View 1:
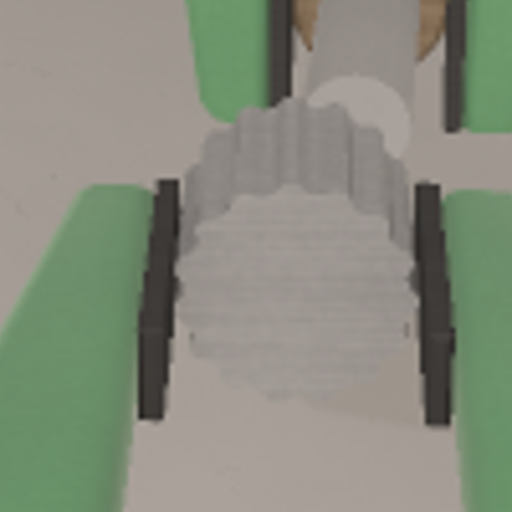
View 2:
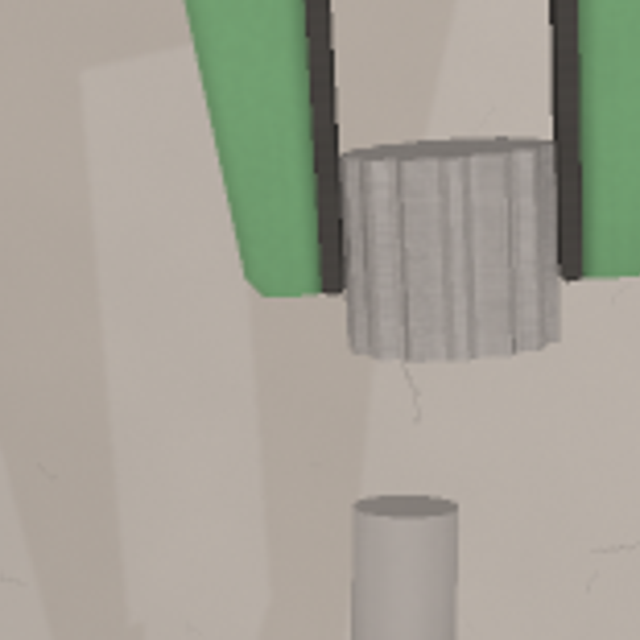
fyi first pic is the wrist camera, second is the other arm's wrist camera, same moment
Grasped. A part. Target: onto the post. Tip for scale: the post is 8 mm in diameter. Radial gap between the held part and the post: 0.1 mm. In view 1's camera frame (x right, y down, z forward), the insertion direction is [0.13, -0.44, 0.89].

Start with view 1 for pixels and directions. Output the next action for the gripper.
Swing the part's tail end 3.5° left and 2.4° to the far side, pivoting on its leading end. Move the part 3.3 mm right. Then push it straight on.
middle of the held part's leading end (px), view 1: (296, 202)
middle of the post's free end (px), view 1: (355, 126)
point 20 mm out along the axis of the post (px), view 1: (338, 257)
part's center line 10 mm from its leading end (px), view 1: (295, 268)
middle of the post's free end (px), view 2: (406, 506)
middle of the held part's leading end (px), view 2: (454, 342)
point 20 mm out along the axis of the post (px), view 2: (411, 235)
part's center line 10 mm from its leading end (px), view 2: (448, 203)
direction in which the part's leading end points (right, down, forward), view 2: [0.07, 0.94, 0.33]
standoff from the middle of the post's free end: 12.3 mm
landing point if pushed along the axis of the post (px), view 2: (450, 506)
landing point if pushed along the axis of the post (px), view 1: (309, 124)
